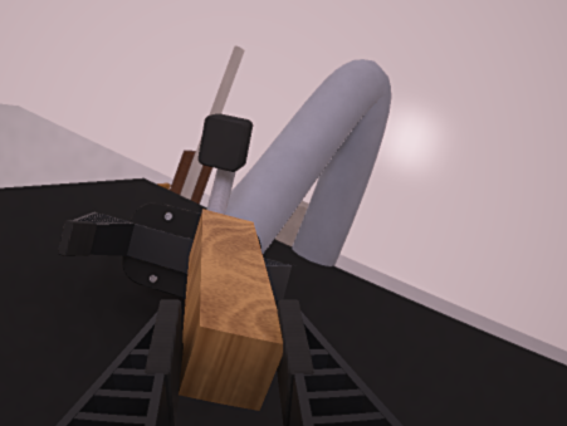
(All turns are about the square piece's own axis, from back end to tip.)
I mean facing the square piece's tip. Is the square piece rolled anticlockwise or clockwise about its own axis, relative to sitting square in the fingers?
Anticlockwise
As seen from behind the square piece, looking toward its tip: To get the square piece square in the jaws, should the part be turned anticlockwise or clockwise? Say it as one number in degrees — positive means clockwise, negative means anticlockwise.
-16
